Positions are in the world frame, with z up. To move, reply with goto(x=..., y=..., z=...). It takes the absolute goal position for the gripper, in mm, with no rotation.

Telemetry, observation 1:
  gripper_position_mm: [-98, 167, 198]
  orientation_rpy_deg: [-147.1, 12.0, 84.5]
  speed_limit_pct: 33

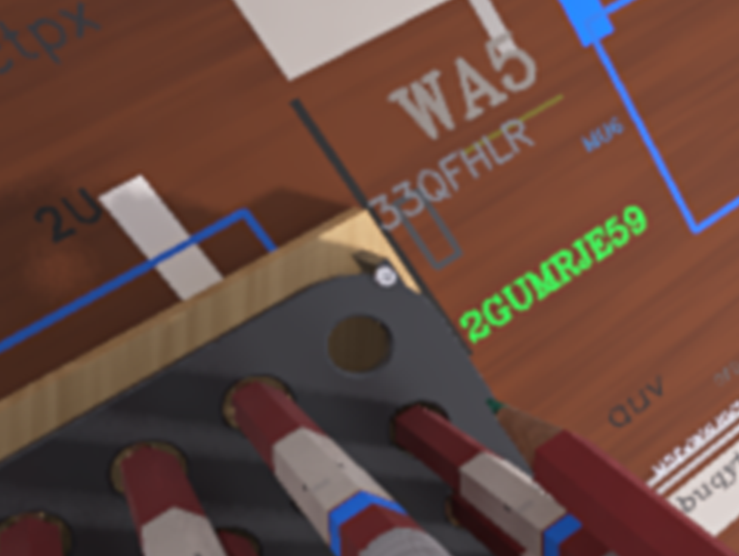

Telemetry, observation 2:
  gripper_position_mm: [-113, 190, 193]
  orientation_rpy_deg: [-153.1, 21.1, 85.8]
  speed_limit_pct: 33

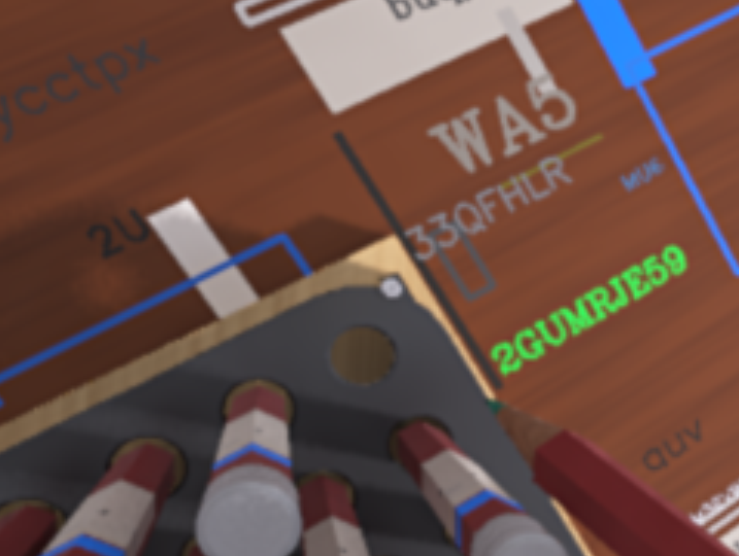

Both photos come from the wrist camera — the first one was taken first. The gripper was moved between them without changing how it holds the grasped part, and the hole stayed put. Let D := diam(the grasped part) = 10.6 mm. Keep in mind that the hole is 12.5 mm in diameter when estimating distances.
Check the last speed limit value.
33%
